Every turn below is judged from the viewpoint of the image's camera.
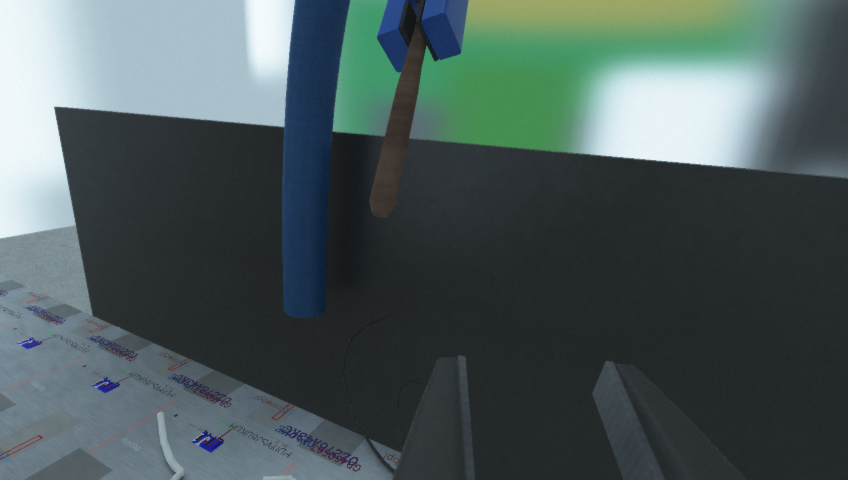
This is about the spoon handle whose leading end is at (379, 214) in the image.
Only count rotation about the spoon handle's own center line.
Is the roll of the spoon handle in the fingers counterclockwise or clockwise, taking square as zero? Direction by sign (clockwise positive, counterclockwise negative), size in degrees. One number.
22
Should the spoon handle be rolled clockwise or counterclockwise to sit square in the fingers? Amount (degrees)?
Counterclockwise, 22 degrees
